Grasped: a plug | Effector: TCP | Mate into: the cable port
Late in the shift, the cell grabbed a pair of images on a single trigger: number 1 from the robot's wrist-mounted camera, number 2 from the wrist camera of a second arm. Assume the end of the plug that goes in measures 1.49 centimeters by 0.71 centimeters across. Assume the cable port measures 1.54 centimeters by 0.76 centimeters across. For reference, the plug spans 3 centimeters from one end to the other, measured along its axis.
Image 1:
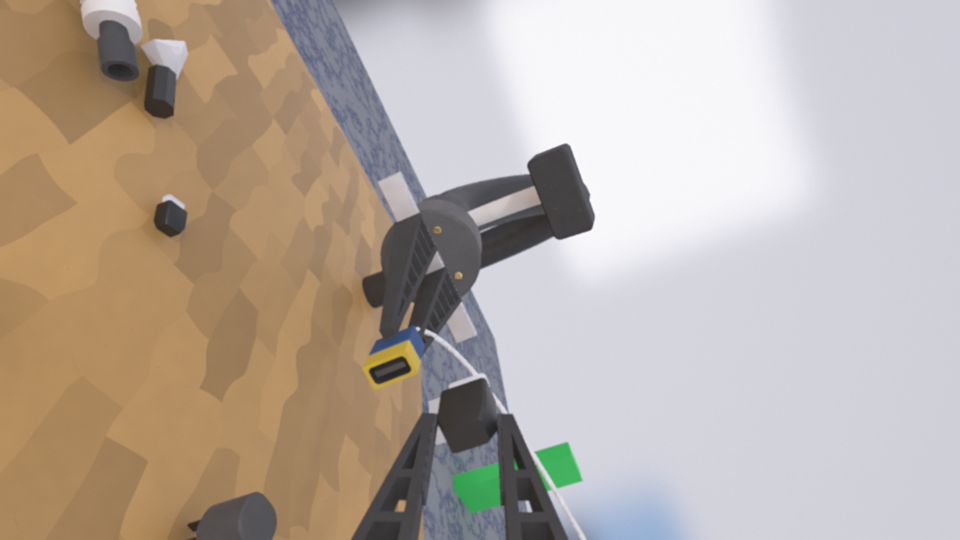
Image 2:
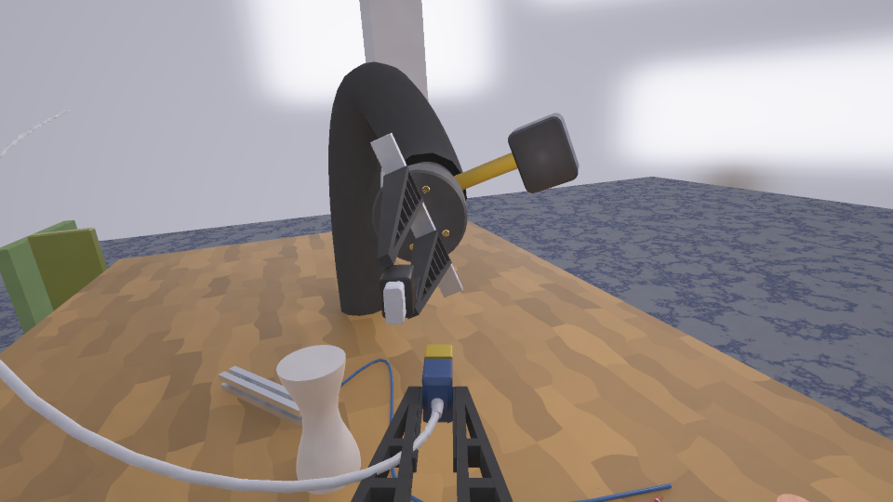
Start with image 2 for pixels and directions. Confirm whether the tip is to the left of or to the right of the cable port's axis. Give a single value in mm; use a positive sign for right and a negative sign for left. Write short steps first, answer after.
Tip at (393, 306), cable port at (439, 365)
Gap along the axis ≈ 1.0 mm
Pushed straight in, it lands at (393, 308)
Its miss has a component of 54.0 px left
Scale that way ≈ 2.6 px/mm
Offset = 54.0 / 2.6 = 20.8 mm
So: -20.8
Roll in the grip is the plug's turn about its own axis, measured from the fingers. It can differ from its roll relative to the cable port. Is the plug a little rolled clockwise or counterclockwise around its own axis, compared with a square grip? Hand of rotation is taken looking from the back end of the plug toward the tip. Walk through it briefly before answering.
Across its tip, its midline runs from (384, 307) to (403, 306)
Square in the fingers, that would run from (385, 310) to (402, 303)
So it's rolled about 21° counterclockwise
So: counterclockwise
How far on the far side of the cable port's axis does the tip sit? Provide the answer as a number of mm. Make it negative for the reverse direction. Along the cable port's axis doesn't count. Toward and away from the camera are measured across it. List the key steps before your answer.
Image 2: tip at (393, 306), cable port at (439, 365)
Image 1: tip at (469, 386), cable port at (389, 370)
Let g be the gap along the axis, d the offset away from image 2's camera, and s the offset to the right in image 2
s ≈ -20.8 mm
In image 2 it looks 20.6 mm out along the axis: 0.53 g - 0.84 d - 0.09 s = 20.6
In image 1 it looks -3.9 mm out along the axis: 0.52 g + 0.69 d - 0.5 s = -3.9
Solving: g = 1.1 mm, d = -21.6 mm
So: -21.6
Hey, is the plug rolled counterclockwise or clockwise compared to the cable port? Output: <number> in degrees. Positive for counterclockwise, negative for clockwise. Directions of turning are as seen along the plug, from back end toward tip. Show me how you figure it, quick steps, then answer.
Across its tip, its midline runs from (384, 307) to (403, 306)
Matched to the cable port, that would run from (384, 306) to (403, 306)
So it's rolled about 2° clockwise
So: -2
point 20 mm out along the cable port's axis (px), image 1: (378, 401)
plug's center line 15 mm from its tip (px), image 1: (467, 409)
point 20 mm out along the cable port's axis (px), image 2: (440, 340)
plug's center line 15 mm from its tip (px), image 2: (398, 291)
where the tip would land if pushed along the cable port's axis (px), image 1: (469, 384)
